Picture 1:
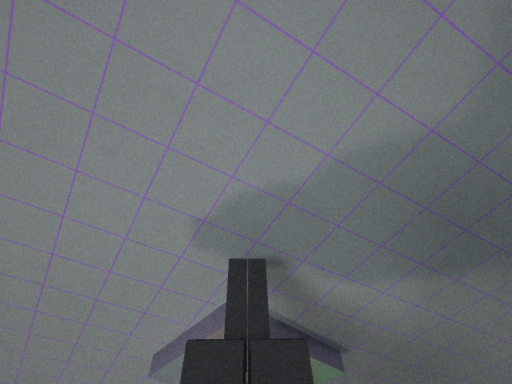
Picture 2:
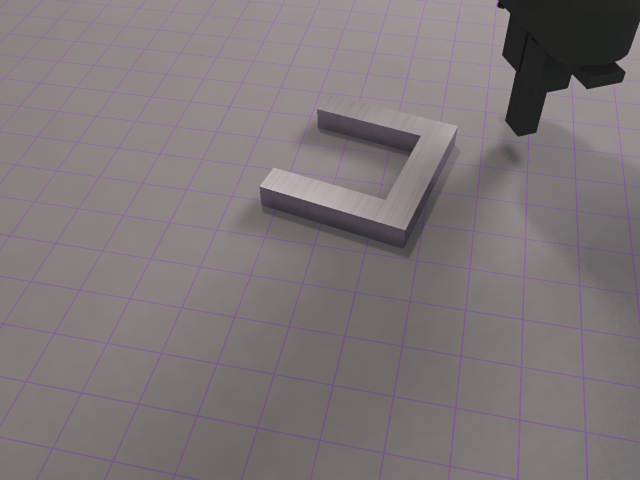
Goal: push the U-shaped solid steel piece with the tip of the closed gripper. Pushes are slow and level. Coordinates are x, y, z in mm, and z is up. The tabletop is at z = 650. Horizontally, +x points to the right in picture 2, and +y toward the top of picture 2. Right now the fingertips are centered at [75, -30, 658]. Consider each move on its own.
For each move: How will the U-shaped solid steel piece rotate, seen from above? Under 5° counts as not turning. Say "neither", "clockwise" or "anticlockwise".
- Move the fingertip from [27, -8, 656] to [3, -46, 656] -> neither
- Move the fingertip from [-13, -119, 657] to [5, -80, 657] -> anticlockwise
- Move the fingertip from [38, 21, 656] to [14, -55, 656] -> clockwise
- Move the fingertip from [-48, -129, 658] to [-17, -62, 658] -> clockwise
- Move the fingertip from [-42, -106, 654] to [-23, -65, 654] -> clockwise
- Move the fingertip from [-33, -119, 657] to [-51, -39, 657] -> clockwise
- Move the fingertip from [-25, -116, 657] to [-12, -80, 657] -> neither
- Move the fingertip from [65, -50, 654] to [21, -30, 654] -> anticlockwise
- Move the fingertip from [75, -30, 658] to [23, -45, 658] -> anticlockwise
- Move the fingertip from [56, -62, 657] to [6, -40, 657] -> anticlockwise
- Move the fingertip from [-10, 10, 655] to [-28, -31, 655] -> anticlockwise
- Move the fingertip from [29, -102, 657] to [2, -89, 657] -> clockwise
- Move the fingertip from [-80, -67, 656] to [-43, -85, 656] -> anticlockwise
